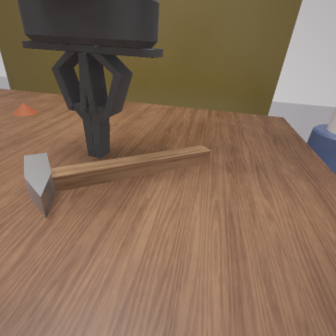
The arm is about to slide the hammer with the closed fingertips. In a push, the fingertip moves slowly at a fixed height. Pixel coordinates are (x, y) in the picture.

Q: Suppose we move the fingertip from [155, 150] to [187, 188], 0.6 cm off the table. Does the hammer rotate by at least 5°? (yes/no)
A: yes
